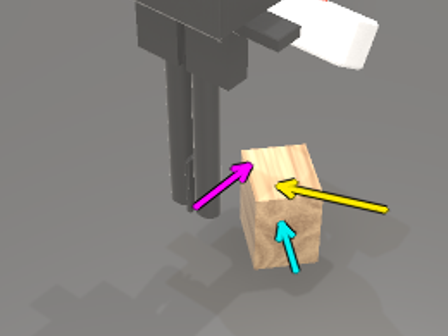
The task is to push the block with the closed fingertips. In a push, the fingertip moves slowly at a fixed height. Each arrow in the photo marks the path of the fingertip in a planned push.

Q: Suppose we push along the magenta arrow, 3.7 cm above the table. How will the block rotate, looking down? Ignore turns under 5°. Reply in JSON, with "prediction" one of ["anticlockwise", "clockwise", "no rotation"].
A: {"prediction": "clockwise"}
